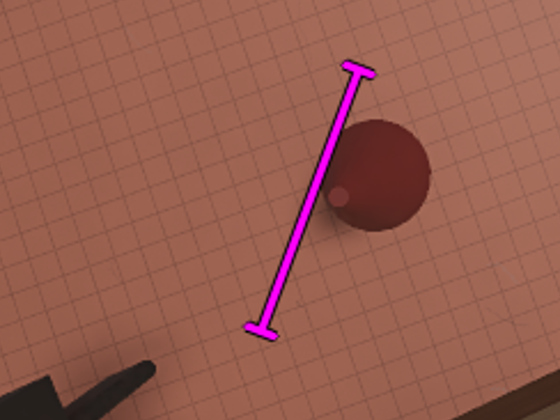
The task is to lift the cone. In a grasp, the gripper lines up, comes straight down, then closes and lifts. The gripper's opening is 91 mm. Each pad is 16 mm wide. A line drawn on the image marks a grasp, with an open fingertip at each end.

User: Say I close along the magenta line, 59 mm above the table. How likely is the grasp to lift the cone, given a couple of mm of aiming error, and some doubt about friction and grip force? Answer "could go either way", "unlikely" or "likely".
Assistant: unlikely
